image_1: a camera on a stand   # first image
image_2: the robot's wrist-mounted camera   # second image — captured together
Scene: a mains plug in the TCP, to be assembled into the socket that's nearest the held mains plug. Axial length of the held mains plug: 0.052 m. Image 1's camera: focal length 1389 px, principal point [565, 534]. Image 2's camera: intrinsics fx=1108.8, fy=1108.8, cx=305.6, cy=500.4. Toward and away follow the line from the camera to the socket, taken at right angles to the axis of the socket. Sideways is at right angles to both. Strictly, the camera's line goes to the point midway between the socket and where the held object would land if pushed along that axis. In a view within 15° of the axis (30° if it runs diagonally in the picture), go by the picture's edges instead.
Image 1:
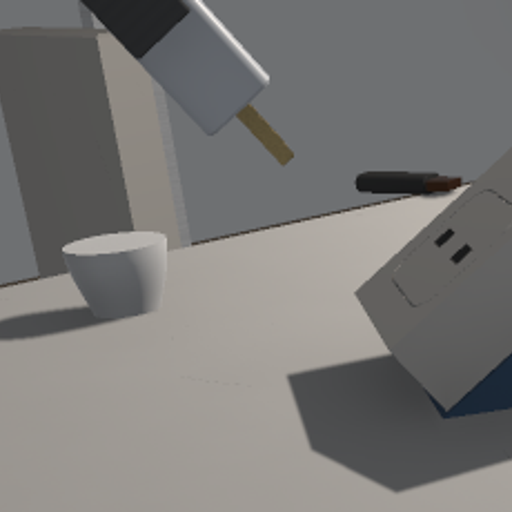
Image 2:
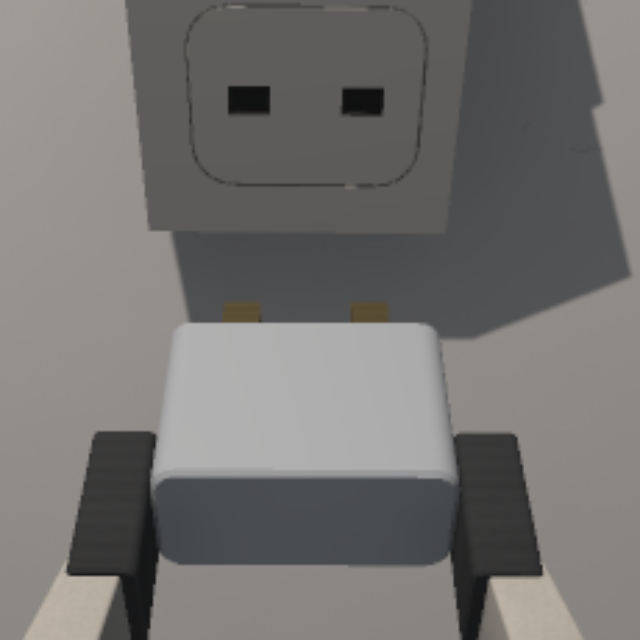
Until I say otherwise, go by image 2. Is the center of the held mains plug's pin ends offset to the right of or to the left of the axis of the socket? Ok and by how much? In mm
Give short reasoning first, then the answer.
Tip at [305, 309], socket at [306, 101]
Gap along the axis ≈ 45.8 mm
Pushed straight in, it lands at [306, 177]
Its miss has a component of 0.5 px right
Scale that way ≈ 5.03 px/mm
Offset = 0.5 / 5.03 = 0.1 mm
Final answer: 0.1 mm right
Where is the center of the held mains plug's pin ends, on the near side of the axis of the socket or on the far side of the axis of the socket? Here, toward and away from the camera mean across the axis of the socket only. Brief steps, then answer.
Image 2: tip at [305, 309], socket at [306, 101]
Image 1: tip at [283, 153], socket at [452, 245]
Let g be the gap along the axis, d the offset away from image 2's camera, and s the offset to the right in image 2
s ≈ 0.1 mm
In image 2 it looks 34.3 mm out along the axis: 0.43 g + 0.9 d = 34.3
In image 1 it looks 44.0 mm out along the axis: 0.96 g - 0.01 d - 0.27 s = 44.0
Solving: g = 46.0 mm, d = 16.1 mm
Final answer: far side
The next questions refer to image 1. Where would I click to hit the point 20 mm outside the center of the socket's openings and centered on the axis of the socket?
[401, 188]
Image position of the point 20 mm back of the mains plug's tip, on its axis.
[225, 89]
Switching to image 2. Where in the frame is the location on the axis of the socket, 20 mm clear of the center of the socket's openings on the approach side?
[305, 151]
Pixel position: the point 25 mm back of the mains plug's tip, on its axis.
[305, 402]
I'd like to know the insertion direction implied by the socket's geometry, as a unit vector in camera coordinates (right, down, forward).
[0.00, -0.71, 0.70]
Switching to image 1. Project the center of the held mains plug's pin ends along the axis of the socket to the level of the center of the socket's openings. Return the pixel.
[407, 287]
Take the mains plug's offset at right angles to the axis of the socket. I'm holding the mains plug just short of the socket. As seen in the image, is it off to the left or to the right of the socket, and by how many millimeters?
To the left, 16.2 mm
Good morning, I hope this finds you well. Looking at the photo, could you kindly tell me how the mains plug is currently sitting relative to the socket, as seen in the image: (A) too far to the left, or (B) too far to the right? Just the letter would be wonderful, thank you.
A
